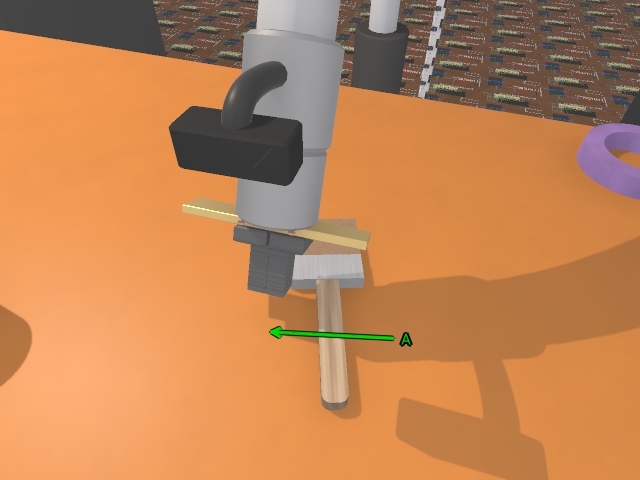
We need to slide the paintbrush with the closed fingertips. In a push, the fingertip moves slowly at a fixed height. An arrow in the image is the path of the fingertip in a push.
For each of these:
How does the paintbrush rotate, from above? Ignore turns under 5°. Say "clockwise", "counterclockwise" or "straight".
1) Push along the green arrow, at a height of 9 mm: clockwise
